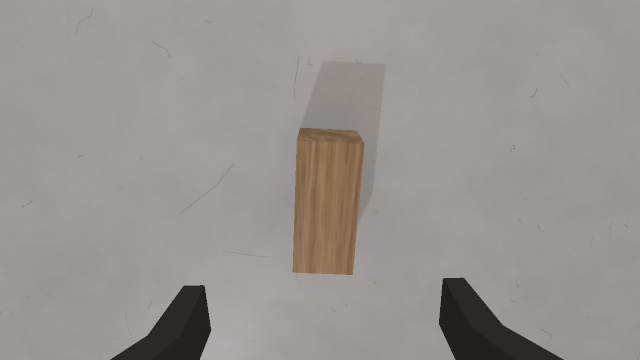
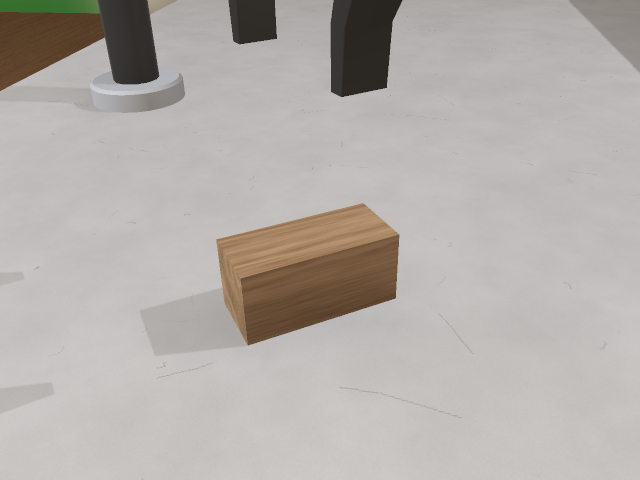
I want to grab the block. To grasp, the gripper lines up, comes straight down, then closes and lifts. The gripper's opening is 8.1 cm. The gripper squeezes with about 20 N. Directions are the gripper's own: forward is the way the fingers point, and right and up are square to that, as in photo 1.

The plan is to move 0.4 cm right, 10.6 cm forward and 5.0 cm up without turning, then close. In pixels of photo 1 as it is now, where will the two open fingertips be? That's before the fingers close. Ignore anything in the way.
(256, 118) and (395, 114)

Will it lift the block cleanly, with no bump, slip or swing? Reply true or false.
false

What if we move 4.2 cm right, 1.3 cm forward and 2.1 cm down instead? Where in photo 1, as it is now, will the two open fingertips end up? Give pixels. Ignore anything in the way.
(327, 328) and (529, 322)

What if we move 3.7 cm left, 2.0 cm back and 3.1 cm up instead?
(34, 265) and (335, 256)

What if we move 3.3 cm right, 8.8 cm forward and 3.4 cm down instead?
(311, 259) and (444, 255)
